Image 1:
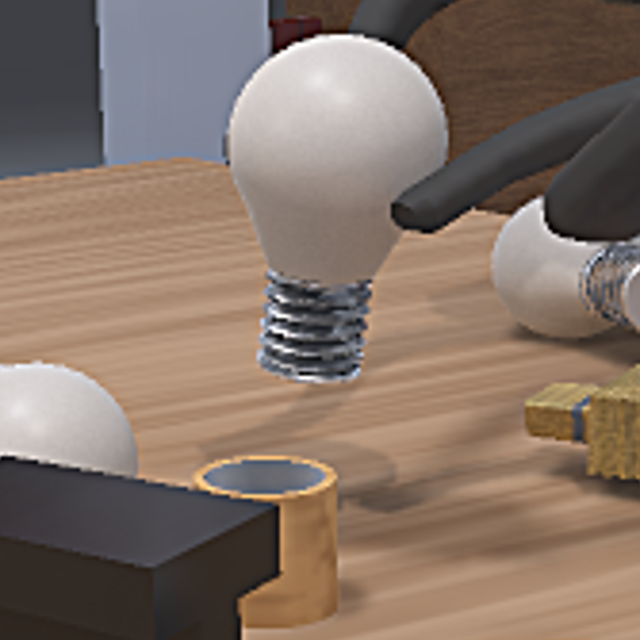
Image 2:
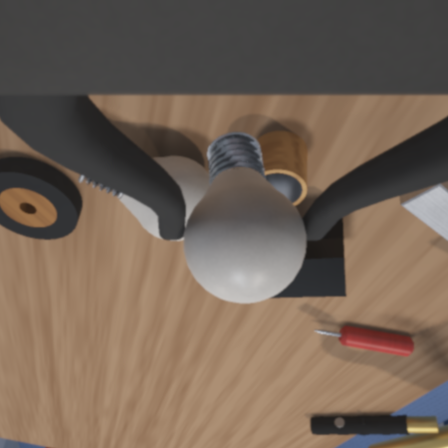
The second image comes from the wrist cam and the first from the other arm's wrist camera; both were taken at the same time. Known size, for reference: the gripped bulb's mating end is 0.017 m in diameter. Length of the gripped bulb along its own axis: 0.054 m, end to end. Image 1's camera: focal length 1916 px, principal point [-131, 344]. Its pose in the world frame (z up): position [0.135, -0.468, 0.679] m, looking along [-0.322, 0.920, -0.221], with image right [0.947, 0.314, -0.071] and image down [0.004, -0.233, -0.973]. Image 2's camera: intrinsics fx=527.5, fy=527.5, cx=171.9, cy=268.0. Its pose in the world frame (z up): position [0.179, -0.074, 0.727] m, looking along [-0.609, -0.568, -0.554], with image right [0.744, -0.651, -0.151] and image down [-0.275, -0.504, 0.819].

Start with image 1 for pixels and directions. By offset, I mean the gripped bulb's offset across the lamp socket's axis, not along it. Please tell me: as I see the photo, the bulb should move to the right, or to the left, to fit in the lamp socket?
To the left
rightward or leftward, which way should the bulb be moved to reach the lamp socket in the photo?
leftward
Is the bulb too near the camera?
No
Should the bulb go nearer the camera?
Yes
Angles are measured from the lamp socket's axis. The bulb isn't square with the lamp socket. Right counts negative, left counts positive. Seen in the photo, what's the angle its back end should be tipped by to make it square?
8°
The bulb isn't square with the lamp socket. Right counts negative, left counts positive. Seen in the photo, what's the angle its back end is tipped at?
-8°
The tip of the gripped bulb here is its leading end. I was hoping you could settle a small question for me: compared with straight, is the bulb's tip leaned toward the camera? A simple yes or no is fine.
No
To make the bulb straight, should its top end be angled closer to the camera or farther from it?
It should be angled farther from the camera.
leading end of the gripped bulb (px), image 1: [308, 368]
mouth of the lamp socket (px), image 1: [264, 476]
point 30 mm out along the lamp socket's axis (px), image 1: [259, 278]
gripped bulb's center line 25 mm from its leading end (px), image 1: [326, 218]
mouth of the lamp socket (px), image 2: [277, 190]
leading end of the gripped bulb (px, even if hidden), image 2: [234, 151]
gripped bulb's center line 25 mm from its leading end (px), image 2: [240, 209]
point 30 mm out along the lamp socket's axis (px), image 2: [273, 257]
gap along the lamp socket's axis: 9.0 mm
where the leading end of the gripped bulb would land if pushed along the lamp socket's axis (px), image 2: [236, 131]
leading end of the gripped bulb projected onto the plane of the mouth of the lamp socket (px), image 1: [309, 421]
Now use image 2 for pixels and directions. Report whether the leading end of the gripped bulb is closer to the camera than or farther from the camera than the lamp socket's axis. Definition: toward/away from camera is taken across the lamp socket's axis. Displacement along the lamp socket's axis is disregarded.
closer
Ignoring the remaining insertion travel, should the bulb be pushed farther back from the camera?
Yes.
